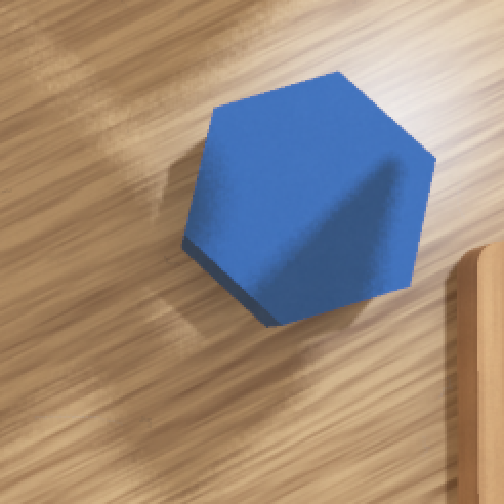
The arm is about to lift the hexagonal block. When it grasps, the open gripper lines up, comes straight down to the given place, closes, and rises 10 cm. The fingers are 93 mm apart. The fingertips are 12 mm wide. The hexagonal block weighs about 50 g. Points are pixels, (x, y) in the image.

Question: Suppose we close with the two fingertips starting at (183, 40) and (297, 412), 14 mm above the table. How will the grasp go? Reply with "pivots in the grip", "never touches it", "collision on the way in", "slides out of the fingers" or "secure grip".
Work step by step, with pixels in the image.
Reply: Way in: clear.
The fingers overlap it by 11 mm from their tips.
Width at the pads: 51 mm
Once gripped, the pads press on it head-on.
Weight: about 50 g
Center of mass: (300, 206), 15 mm horizontally from the middle of where it's gripped
The pads can hold that.
Answer: secure grip
